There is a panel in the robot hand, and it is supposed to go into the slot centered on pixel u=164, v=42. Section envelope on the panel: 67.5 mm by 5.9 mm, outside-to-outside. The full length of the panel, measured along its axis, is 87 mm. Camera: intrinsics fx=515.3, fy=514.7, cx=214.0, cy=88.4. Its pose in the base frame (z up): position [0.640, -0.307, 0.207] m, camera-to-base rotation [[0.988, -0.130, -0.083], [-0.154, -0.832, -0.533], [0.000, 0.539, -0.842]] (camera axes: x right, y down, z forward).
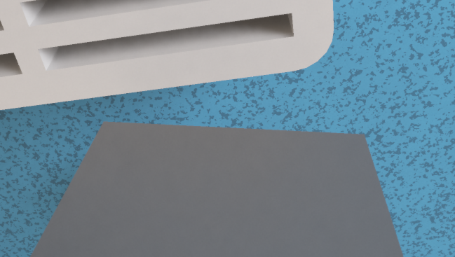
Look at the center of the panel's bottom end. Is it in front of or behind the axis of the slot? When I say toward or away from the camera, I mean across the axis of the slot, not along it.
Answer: Behind
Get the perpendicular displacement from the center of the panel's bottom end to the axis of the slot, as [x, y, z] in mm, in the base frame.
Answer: [-14.5, 21.8, 0.0]
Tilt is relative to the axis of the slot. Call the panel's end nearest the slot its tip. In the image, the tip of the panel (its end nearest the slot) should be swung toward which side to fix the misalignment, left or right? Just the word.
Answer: left
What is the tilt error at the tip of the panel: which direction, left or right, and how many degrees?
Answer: Right, 5°
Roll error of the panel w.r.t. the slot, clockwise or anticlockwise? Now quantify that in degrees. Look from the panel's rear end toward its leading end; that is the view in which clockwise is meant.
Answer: 9 degrees clockwise
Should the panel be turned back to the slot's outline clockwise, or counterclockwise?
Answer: counterclockwise
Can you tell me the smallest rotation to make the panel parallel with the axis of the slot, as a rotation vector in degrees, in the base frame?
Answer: [6, 4, 0]
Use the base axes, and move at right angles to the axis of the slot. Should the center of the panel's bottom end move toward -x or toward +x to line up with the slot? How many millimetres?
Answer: 14.5 mm -x
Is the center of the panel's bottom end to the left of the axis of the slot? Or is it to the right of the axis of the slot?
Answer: Right
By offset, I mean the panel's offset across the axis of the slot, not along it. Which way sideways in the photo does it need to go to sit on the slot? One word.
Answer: left
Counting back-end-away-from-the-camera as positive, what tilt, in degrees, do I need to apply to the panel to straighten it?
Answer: 5 degrees
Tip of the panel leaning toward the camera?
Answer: No
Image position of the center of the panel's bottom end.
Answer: [231, 136]
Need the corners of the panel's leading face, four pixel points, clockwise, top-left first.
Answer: [103, 121], [364, 133], [361, 152], [105, 139]
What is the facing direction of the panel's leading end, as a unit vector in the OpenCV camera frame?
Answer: [0.09, -0.46, 0.89]
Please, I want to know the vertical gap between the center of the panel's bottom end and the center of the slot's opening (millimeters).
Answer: 16.1
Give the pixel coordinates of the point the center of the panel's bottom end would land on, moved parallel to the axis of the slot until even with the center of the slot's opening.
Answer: [229, 102]
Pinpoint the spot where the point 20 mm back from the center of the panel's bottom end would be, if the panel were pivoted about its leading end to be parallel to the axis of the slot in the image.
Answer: [233, 190]
